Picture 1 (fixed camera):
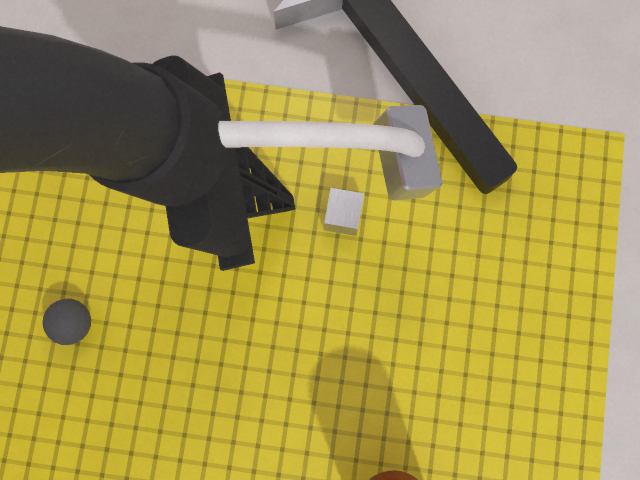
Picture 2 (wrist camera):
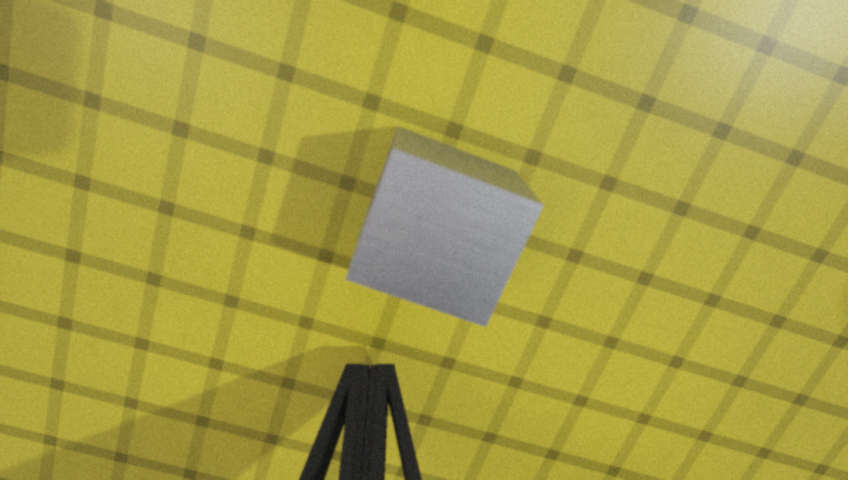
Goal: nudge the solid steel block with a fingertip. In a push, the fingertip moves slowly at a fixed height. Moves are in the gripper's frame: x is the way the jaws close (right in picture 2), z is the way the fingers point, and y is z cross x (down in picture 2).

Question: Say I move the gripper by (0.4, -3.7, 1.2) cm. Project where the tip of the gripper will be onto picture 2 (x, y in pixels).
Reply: (385, 206)

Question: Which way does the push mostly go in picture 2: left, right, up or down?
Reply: up

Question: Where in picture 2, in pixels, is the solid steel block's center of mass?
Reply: (439, 220)

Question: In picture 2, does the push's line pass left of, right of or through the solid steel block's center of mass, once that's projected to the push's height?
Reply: Left of it

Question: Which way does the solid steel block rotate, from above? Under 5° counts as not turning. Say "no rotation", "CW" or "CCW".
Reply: CW

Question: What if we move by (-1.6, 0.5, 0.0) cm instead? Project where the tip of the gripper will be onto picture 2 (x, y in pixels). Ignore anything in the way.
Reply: (304, 387)

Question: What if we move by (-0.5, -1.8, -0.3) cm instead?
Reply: (342, 327)
